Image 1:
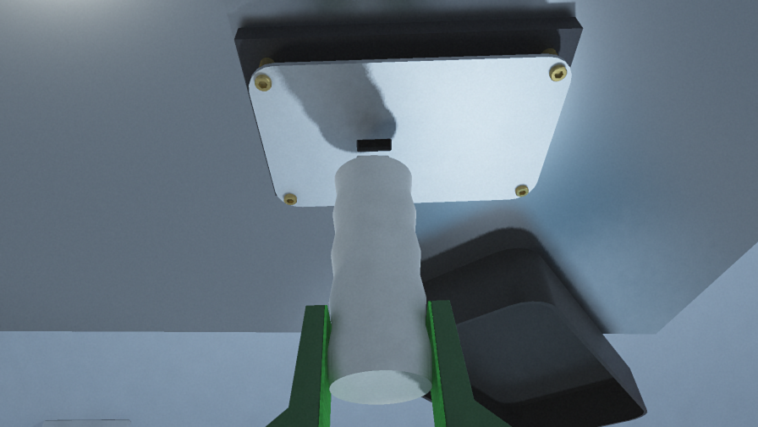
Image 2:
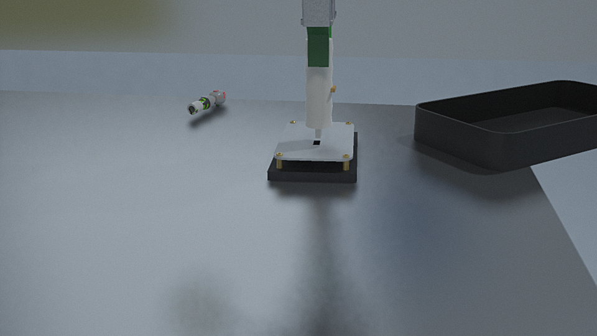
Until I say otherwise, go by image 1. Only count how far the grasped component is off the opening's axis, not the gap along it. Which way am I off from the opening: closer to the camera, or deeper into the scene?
Deeper into the scene.

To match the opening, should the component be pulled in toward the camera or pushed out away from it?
Pulled in

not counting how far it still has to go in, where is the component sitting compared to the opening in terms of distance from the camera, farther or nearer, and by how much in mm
farther, 1.8 mm

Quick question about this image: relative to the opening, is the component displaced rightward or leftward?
It's displaced leftward.

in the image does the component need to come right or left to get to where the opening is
right
